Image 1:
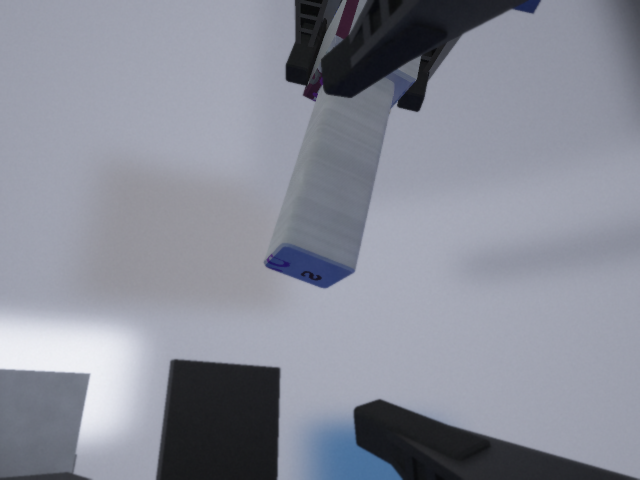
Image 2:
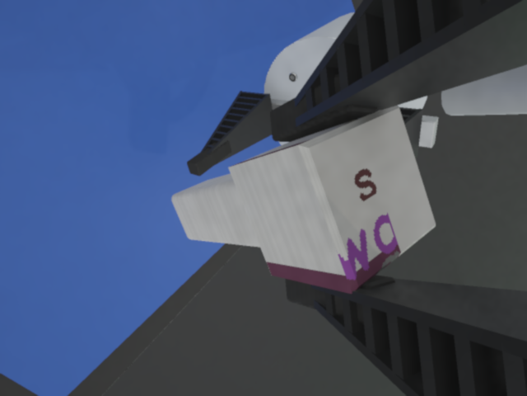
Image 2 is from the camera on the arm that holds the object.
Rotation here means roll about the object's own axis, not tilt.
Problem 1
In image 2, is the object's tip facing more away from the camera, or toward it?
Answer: away

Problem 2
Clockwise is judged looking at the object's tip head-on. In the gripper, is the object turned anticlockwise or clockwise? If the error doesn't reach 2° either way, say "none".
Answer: clockwise
